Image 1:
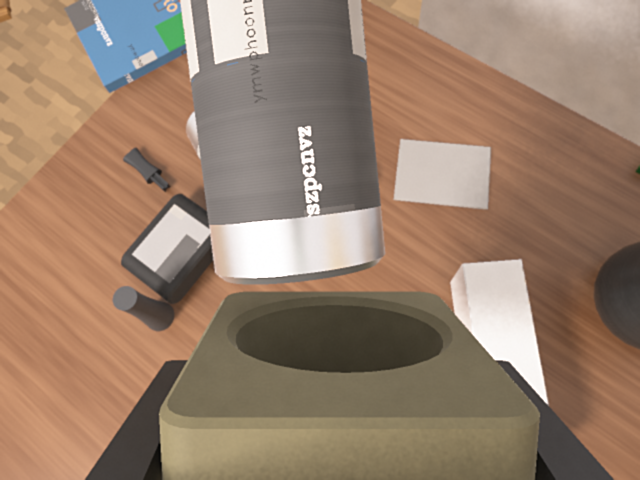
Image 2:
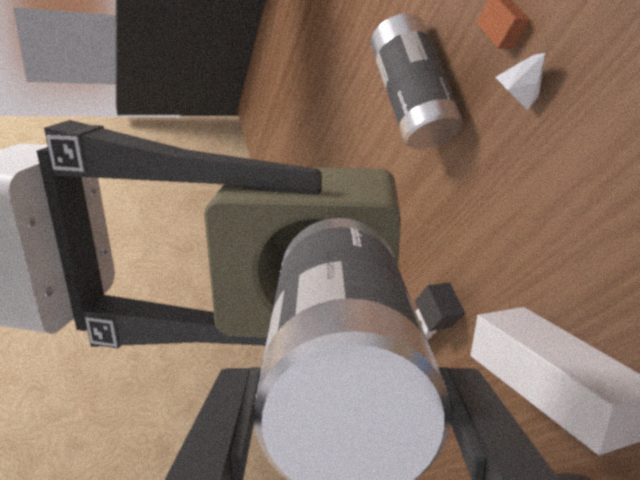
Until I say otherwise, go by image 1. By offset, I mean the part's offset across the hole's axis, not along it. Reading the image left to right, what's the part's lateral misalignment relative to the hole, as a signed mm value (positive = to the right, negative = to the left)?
-9.2 mm

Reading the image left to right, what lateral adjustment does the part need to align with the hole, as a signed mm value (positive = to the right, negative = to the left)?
+9.2 mm

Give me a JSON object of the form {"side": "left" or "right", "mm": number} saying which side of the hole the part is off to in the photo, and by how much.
{"side": "left", "mm": 9.2}

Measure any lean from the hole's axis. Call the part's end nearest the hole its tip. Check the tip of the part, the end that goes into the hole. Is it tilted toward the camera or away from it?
Toward the camera

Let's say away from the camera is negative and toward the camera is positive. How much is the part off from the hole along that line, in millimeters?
-9.6 mm

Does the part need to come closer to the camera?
Yes.

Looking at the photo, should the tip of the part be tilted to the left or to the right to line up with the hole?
To the left.

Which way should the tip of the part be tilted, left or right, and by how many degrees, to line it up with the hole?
Left, 6 degrees

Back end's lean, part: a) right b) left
b
